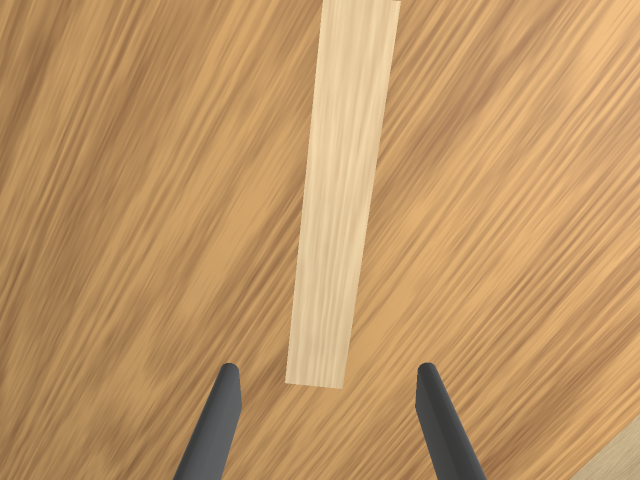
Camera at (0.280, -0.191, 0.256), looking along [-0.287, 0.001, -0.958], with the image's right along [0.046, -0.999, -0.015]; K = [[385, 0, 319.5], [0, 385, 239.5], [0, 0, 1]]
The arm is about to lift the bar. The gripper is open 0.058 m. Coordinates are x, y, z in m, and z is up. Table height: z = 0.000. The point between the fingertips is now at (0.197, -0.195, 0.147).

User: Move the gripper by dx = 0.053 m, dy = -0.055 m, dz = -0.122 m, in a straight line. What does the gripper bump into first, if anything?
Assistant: Nothing

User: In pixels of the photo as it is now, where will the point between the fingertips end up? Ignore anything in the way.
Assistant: (423, 182)

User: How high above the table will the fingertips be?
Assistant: 0.026 m

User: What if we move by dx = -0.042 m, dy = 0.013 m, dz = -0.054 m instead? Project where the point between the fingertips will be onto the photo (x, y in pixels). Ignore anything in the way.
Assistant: (296, 387)

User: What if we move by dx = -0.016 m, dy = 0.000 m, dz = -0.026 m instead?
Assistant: (324, 379)

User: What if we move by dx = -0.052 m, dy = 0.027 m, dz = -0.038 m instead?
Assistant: (264, 424)

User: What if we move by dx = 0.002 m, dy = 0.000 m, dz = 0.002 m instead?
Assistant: (328, 384)

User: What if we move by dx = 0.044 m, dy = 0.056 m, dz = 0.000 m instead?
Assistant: (150, 253)

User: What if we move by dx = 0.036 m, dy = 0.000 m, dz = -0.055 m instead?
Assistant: (331, 236)

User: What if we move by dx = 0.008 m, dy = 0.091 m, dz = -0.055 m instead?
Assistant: (131, 284)
